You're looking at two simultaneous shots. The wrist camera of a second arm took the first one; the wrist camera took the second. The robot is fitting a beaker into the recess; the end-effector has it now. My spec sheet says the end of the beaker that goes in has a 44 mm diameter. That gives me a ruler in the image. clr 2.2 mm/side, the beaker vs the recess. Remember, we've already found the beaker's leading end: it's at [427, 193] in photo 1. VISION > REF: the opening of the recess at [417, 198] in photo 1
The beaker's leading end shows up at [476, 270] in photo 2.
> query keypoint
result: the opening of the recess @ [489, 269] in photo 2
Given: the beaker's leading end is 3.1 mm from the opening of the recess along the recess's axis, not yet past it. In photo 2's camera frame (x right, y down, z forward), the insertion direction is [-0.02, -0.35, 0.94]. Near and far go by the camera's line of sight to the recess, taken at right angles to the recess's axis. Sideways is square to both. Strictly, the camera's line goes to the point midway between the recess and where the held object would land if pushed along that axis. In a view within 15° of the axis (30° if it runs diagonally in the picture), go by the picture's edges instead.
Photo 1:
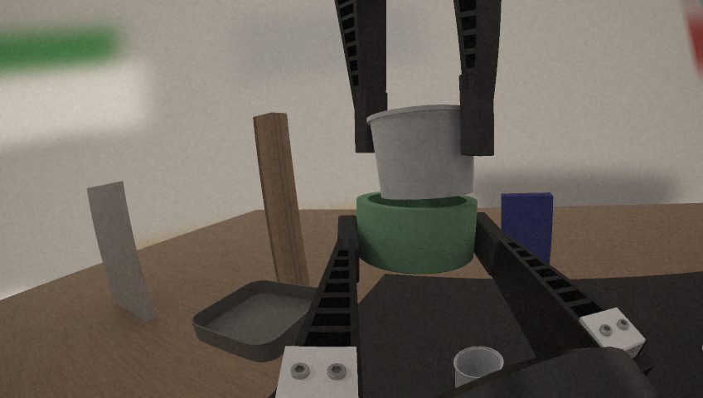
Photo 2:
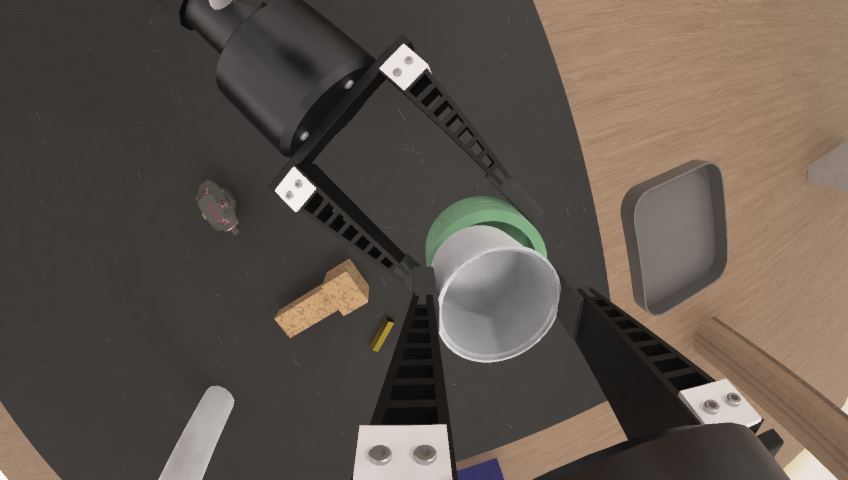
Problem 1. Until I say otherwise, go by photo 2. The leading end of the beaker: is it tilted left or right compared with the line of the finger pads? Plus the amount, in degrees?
left, 6 deg

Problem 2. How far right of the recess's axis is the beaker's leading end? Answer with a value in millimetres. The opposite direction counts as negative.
-5.5

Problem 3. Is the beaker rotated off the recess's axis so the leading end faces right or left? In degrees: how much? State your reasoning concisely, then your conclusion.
Leading end at [476, 270]
30 mm back along its center line: [496, 300]
If it were straight, that would be at [489, 301]
The difference has a component of 6.7 px right
At about 2.51 px/mm, that's 6.7 / 2.51 = 2.7 mm
Its tail end leans asin(2.7 / 30) = 5° that way, so its leading end points left
Answer: left, 5 deg

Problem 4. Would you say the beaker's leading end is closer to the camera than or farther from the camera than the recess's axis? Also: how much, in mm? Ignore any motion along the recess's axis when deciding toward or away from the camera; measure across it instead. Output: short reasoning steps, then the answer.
Photo 2: leading end at [476, 270], recess at [489, 269]
Photo 1: leading end at [427, 193], recess at [417, 198]
Let g be the gap along the axis, d the offset away from photo 2's camera, and s the offset to the right in photo 2
s ≈ -5.5 mm
In photo 2 it looks -2.2 mm out along the axis: 0.46 g + 0.89 d + 0.03 s = -2.2
In photo 1 it looks 2.3 mm out along the axis: 0.99 g + 0.16 d + 0.02 s = 2.3
Solving: g = 3.1 mm, d = -3.9 mm
Answer: closer, 3.9 mm

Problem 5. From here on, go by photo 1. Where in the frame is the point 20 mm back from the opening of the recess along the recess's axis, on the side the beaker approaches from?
[417, 157]

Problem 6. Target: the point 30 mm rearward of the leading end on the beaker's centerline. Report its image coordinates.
[422, 129]

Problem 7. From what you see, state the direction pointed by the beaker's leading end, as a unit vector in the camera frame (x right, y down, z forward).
[0.09, 0.99, 0.10]

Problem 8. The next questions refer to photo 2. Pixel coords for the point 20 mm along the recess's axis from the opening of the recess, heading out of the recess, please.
[498, 288]

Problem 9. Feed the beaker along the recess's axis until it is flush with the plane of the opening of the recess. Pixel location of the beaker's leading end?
[475, 267]

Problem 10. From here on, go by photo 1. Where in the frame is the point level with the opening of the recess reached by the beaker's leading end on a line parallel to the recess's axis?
[427, 200]

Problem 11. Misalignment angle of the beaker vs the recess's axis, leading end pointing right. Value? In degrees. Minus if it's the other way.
5

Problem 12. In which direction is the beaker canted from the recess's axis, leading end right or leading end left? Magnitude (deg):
right, 5 deg
